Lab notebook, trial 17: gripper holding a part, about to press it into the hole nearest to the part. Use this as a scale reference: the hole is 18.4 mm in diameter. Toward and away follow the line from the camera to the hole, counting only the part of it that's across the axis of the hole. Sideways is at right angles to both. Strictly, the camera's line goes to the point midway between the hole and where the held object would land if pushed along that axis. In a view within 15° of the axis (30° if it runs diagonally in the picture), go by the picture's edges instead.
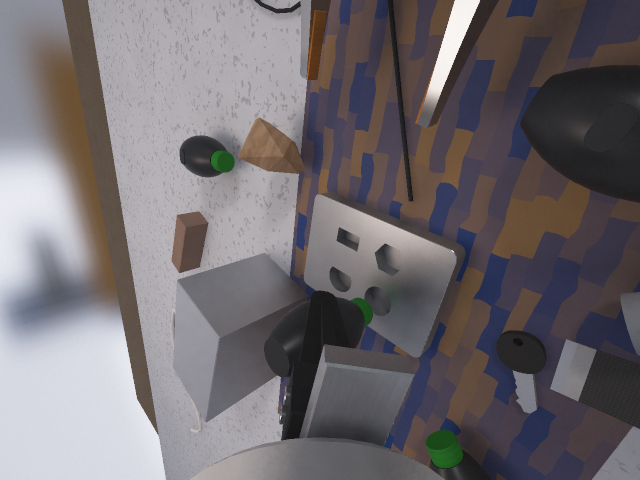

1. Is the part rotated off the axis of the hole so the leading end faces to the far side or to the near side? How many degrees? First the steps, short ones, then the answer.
If it were straight, the part would be seen about 45° from end-on
It's seen about 43° from end-on
Its tail end leans 45 - 43 = 2° to the near side, so its leading end points to the far side
Final answer: 2° to the far side
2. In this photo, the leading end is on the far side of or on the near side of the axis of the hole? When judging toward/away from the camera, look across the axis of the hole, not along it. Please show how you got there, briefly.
Leading end at (361, 311), hole at (377, 301)
Gap along the axis ≈ 9.4 mm
Pushed straight in, it lands at (370, 305)
Its miss has a component of 7.7 px to the far side
Scale that way ≈ 1.24 px/mm
Offset = 7.7 / 1.24 = 6.2 mm
Final answer: Far side
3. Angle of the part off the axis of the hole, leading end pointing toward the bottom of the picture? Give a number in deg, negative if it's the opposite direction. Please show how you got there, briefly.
Leading end at (361, 311)
50 mm back along its center line: (298, 345)
If it were straight, that would be at (298, 351)
The difference has a component of 4.9 px toward the top of the picture
At about 2.19 px/mm, that's 4.9 / 2.19 = 2.2 mm
Its tail end leans asin(2.2 / 50) = 3° that way, so its leading end points toward the bottom of the picture
Final answer: 3
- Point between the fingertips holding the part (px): (314, 329)
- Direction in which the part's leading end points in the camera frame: [0.69, -0.16, 0.71]
